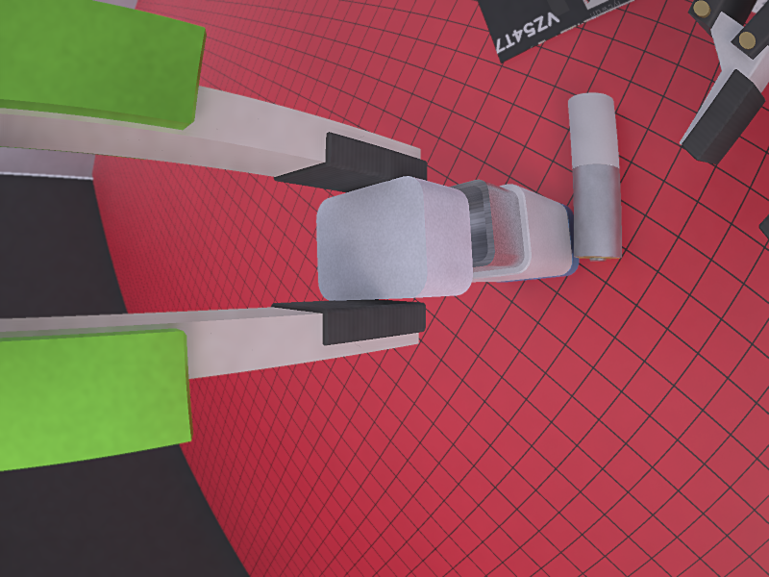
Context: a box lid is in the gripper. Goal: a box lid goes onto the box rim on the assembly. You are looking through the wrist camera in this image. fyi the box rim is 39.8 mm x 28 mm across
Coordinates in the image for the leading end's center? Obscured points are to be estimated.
[413, 246]
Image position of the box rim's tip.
[440, 229]
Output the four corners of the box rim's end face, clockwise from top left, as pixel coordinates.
[394, 201], [487, 176], [496, 264], [400, 276]
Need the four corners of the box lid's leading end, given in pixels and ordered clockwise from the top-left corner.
[364, 208], [468, 185], [474, 294], [367, 298]
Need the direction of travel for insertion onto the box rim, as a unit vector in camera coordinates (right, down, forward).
[0.68, -0.02, 0.73]
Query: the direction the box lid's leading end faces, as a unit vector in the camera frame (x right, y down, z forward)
[0.68, -0.02, 0.73]
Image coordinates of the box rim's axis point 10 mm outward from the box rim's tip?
[422, 227]
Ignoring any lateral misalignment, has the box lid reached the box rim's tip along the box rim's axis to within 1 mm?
no
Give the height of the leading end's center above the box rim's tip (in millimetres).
11.3
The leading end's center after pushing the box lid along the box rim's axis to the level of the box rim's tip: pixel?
[434, 248]
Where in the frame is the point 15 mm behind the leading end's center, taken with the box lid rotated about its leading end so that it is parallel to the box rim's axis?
[381, 244]
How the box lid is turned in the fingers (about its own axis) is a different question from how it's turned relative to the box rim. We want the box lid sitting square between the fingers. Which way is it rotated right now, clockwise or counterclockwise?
Right now it's rotated counterclockwise, by 4°.
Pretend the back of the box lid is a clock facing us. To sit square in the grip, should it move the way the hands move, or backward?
It should move the way the hands move, 4°.
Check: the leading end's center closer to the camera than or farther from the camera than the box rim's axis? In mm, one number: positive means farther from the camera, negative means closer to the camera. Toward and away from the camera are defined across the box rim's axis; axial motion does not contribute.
1.7
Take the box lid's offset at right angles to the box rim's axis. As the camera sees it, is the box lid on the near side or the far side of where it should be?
the far side
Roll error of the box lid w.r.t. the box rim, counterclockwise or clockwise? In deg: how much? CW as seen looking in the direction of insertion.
2 degrees clockwise
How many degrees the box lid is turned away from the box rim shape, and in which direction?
2° clockwise
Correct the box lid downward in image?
No
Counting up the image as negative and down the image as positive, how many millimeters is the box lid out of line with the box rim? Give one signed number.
+6.6 mm
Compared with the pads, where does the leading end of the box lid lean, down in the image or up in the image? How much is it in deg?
0 degrees
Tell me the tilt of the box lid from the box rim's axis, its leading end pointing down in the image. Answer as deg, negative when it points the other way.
0
